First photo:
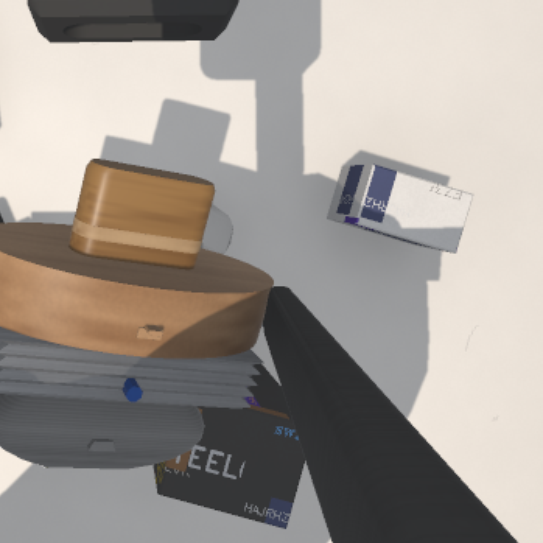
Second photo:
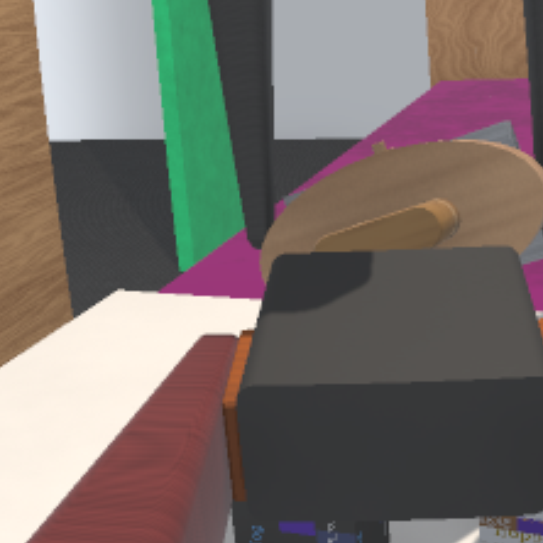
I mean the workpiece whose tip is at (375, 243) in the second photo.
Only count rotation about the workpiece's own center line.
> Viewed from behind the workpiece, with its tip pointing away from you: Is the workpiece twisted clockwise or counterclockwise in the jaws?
Clockwise

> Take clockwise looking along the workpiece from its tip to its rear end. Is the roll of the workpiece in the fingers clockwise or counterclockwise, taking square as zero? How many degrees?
17° counterclockwise

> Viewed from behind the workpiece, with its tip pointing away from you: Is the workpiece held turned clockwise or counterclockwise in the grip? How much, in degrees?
17° clockwise

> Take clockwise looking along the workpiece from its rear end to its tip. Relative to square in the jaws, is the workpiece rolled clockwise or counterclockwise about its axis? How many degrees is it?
17° clockwise
